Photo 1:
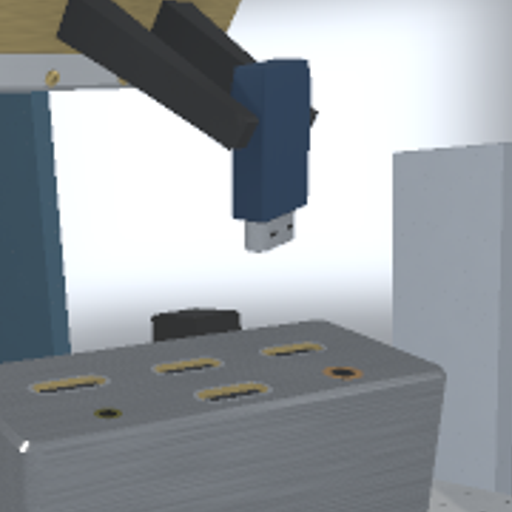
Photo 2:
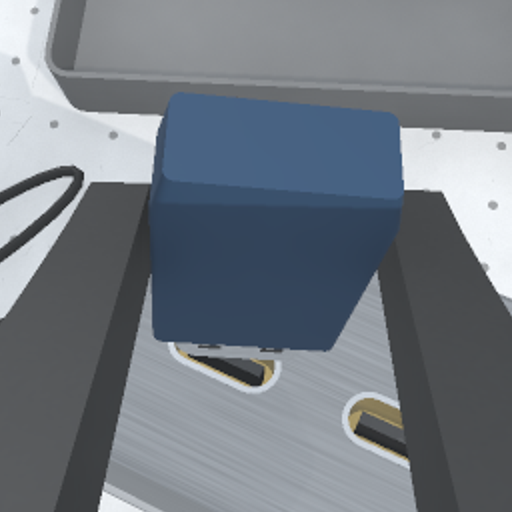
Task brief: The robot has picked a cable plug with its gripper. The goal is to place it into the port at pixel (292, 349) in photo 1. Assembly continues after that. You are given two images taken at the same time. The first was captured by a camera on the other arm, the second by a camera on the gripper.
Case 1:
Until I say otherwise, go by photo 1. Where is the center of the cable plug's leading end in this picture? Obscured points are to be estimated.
[270, 243]
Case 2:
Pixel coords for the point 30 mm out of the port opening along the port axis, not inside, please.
[299, 252]
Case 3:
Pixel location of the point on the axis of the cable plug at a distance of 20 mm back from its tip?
[270, 175]
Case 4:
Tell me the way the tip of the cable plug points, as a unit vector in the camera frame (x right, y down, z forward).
[0.04, 0.89, 0.46]
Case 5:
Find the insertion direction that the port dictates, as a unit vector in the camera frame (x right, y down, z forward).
[-0.02, 0.93, 0.37]
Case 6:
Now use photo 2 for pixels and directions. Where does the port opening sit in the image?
[224, 352]
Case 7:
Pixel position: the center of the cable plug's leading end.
[239, 334]
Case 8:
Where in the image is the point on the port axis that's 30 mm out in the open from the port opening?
[217, 290]
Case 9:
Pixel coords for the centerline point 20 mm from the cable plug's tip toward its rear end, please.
[252, 278]
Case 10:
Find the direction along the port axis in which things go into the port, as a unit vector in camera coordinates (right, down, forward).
[-0.02, 0.46, 0.89]
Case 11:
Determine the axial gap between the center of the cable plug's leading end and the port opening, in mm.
32.0 mm
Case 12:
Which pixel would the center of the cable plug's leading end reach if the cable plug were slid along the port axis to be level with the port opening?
[242, 393]
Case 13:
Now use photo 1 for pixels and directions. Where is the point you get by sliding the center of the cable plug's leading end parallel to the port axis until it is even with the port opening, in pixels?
[263, 347]
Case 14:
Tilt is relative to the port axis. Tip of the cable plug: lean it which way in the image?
Left
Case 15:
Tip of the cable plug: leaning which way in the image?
Right
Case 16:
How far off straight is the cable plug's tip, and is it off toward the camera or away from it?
6°, away from the camera
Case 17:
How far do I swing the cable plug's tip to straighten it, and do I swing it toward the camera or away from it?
6°, toward the camera
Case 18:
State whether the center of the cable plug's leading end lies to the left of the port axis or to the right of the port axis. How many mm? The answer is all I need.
left, 8.8 mm
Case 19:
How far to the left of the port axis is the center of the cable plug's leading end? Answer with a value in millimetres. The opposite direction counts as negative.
+8.8
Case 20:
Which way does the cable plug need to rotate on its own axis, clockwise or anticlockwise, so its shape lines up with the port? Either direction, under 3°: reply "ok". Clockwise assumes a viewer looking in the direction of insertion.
clockwise
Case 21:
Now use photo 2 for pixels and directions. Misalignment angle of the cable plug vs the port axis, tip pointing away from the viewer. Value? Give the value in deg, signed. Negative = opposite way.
0
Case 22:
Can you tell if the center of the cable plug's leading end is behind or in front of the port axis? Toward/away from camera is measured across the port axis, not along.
in front
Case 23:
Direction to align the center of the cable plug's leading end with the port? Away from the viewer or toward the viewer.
away
